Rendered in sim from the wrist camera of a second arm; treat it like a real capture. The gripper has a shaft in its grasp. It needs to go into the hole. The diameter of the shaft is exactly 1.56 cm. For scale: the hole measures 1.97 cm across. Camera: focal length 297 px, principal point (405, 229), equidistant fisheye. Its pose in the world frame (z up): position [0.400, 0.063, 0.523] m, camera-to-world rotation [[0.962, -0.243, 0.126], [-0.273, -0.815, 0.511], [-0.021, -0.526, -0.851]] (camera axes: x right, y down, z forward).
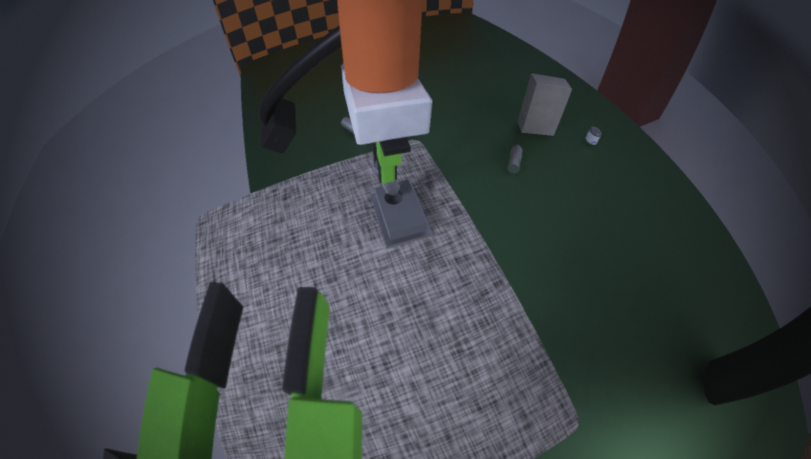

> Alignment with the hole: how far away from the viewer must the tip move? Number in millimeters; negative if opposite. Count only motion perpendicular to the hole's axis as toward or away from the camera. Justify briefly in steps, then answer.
Tip at (394, 194), hole at (393, 196)
Gap along the axis ≈ 4.1 mm
Pushed straight in, it lands at (394, 196)
Its miss has a component of 0.2 px away from the viewer
Scale that way ≈ 0.74 px/mm
Offset = 0.2 / 0.74 = 0.3 mm
=> -0.3
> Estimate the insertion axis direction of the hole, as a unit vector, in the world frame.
[0.00, 0.00, -1.00]
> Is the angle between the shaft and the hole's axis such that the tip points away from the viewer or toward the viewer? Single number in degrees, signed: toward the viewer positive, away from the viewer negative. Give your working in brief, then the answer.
Tip at (394, 194)
10 mm back along its center line: (392, 187)
If it were straight, that would be at (394, 187)
The difference has a component of 0.2 px away from the viewer
At about 0.75 px/mm, that's 0.2 / 0.75 = 0.3 mm
Its top leans asin(0.3 / 10) = 2° that way, so its tip points toward the viewer
=> +2
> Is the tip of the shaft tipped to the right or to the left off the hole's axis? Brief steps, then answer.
Tip at (394, 194)
10 mm back along its center line: (392, 187)
If it were straight, that would be at (394, 187)
The difference has a component of 2.1 px to the left
At about 0.98 px/mm, that's 2.1 / 0.98 = 2.1 mm
Its top leans asin(2.1 / 10) = 12° that way, so its tip points to the right
=> right
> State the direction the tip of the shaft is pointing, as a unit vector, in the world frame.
[0.20, -0.07, -0.98]
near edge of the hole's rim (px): (394, 204)
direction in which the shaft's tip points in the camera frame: [0.23, 0.52, 0.82]
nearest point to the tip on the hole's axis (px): (393, 194)
